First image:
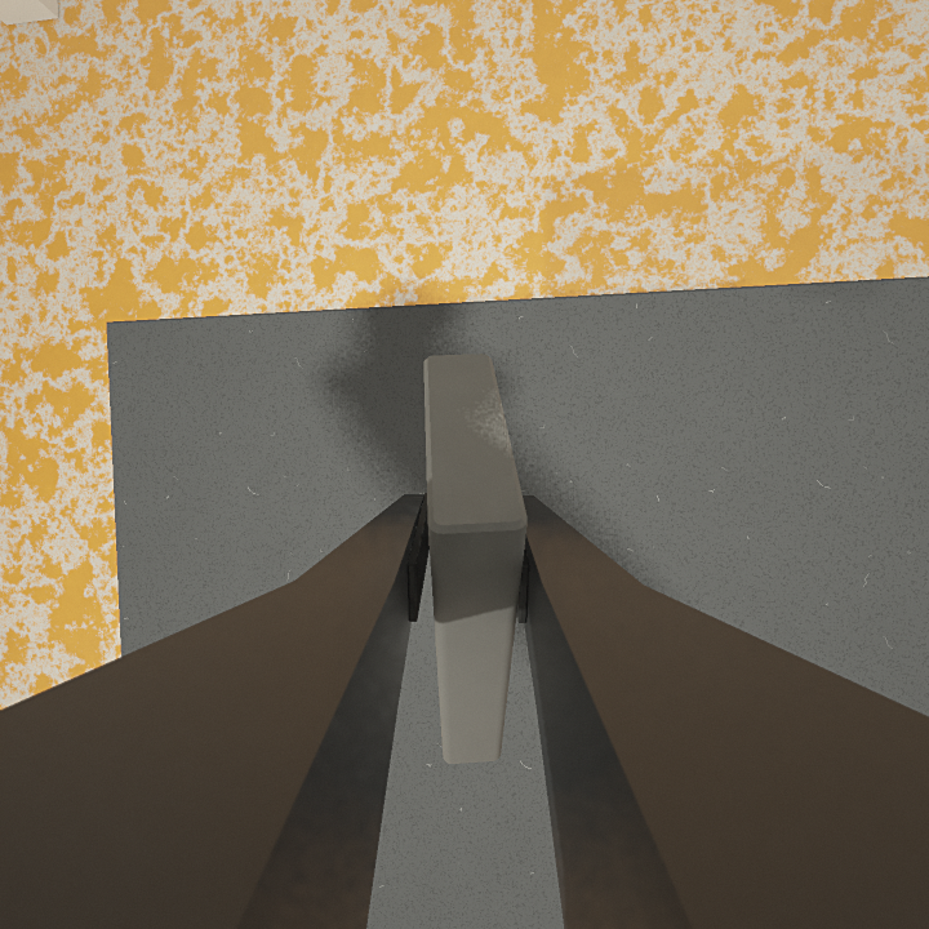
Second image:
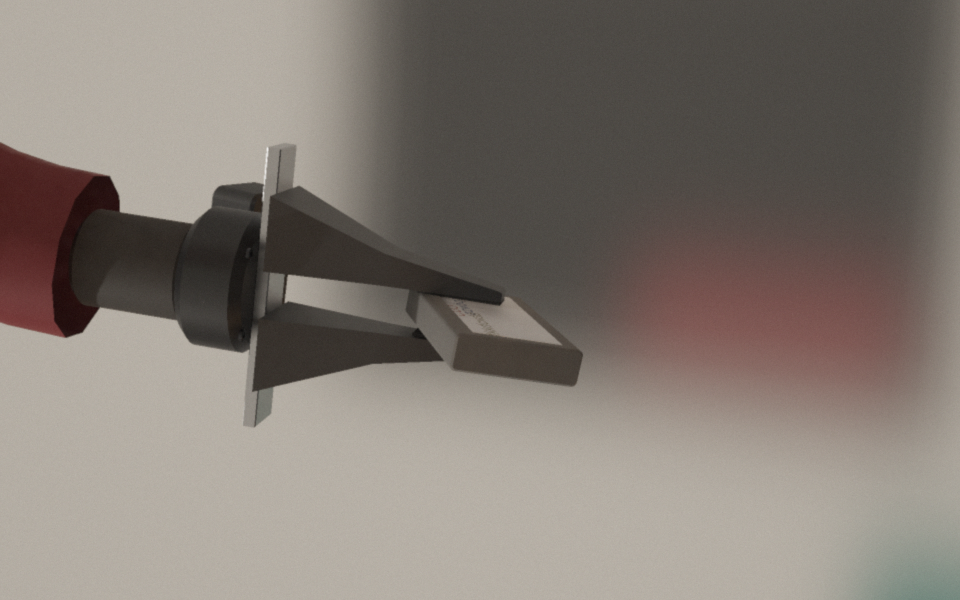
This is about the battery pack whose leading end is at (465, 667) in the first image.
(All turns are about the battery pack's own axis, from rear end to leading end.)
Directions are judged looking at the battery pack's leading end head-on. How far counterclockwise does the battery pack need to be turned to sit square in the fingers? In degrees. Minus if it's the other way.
+5
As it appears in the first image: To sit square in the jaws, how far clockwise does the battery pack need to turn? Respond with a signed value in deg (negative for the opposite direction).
+5
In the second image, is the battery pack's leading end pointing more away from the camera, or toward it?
toward
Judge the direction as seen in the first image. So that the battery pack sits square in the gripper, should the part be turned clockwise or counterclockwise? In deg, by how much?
5° clockwise
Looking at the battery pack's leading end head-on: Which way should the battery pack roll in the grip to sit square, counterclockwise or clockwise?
counterclockwise
